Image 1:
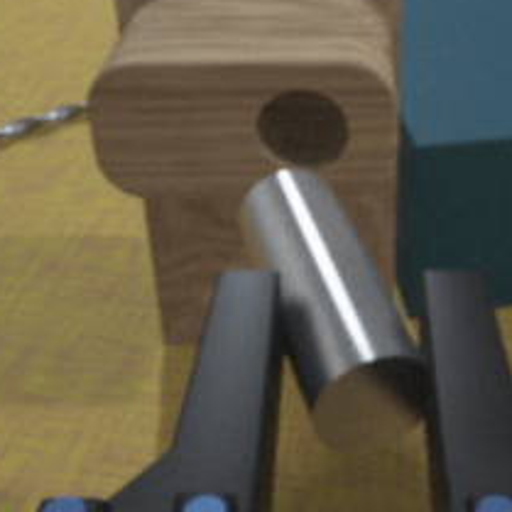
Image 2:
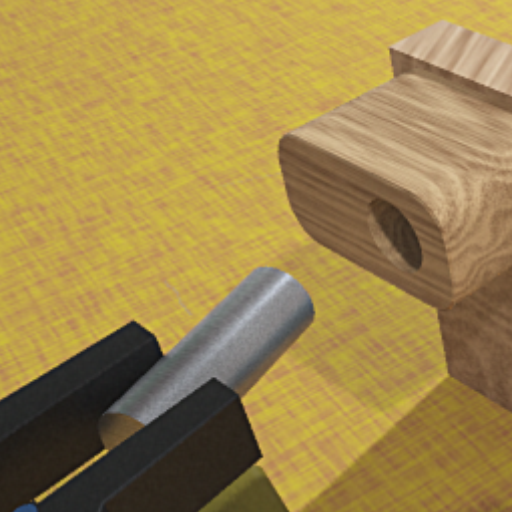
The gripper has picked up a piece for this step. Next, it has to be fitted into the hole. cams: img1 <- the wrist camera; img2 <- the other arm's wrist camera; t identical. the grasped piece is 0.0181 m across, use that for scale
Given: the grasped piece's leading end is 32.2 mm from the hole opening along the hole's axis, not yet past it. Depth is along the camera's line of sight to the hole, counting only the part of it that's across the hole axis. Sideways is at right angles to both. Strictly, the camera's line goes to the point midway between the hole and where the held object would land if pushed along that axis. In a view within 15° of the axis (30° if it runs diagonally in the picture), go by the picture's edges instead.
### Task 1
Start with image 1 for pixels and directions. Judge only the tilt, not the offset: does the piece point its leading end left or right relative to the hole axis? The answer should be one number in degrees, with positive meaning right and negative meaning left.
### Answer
-18.0
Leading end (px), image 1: [287, 212]
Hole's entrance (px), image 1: [302, 132]
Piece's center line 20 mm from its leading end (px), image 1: [317, 279]
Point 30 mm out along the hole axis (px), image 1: [294, 210]
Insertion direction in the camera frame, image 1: [0.00, -0.49, 0.87]
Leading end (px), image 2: [280, 298]
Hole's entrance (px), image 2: [394, 236]
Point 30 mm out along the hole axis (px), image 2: [292, 298]
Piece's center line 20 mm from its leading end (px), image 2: [225, 355]
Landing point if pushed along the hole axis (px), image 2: [390, 231]
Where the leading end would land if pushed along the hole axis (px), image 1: [296, 128]
